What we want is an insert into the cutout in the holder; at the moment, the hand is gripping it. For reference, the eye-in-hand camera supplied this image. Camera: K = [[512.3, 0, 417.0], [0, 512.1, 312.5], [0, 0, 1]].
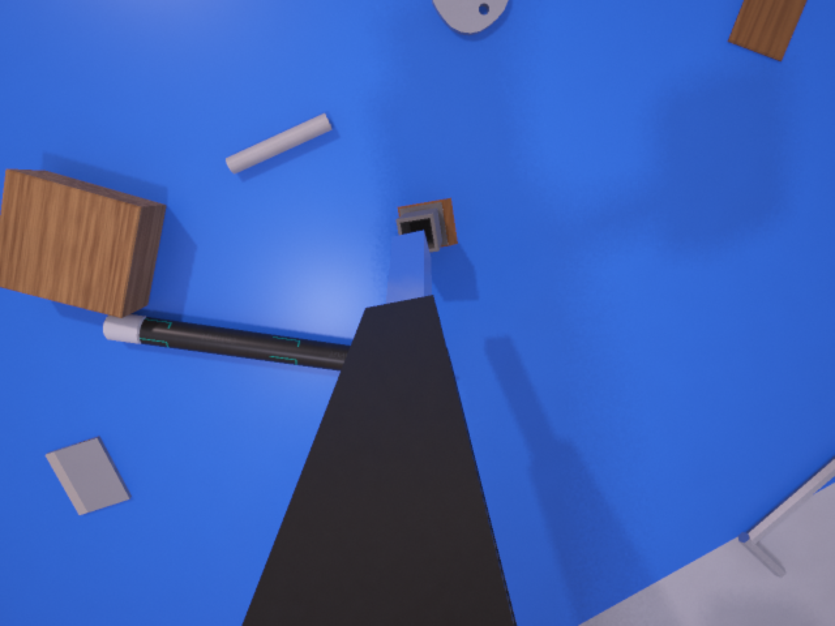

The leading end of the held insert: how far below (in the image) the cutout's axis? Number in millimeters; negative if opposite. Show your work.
Leading end at [411, 246], cutout at [417, 235]
Gap along the axis ≈ 30.5 mm
Pushed straight in, it lands at [420, 234]
Its miss has a component of 0.6 px up in the image
Scale that way ≈ 2.87 px/mm
Offset = 0.6 / 2.87 = 0.2 mm
Answer: -0.2
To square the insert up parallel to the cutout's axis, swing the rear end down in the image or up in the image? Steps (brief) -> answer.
Leading end at [411, 246]
20 mm back along its center line: [410, 284]
If it were straight, that would be at [404, 257]
The difference has a component of 27.9 px down in the image
At about 3.82 px/mm, that's 27.9 / 3.82 = 7.3 mm
Its rear end leans asin(7.3 / 20) = 21° that way, so its leading end points up in the image
Answer: Up
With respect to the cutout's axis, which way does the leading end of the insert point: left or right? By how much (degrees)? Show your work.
Leading end at [411, 246]
20 mm back along its center line: [410, 284]
If it were straight, that would be at [404, 257]
The difference has a component of 5.4 px right
At about 3.86 px/mm, that's 5.4 / 3.86 = 1.4 mm
Its rear end leans asin(1.4 / 20) = 4° that way, so its leading end points left
Answer: Left, 4°
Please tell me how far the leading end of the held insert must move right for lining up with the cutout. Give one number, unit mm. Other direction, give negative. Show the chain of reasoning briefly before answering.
Leading end at [411, 246], cutout at [417, 235]
Gap along the axis ≈ 30.5 mm
Pushed straight in, it lands at [420, 234]
Its miss has a component of 2.6 px right
Scale that way ≈ 2.85 px/mm
Offset = 2.6 / 2.85 = 0.9 mm
Answer: -0.9
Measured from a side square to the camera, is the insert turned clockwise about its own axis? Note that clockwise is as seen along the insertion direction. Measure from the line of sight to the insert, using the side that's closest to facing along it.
No
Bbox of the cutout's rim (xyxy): [399, 217, 434, 252]
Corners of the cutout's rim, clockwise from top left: [399, 222], [430, 217], [434, 248], [405, 252]
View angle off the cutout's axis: 8°
